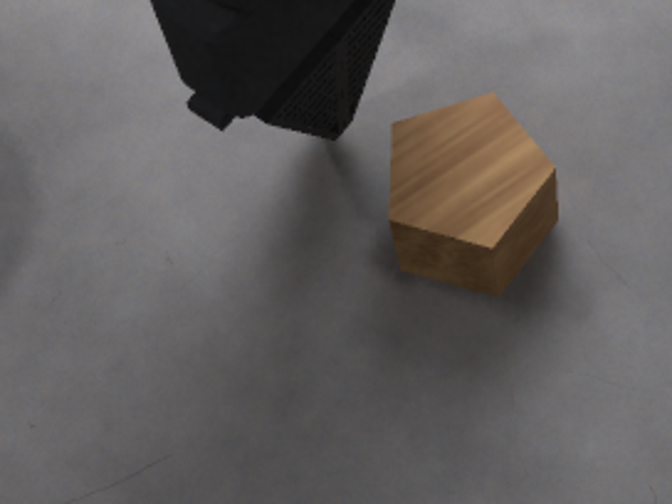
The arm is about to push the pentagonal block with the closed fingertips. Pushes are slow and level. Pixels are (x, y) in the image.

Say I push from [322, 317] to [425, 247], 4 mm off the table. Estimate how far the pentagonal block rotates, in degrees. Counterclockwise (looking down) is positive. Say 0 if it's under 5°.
0
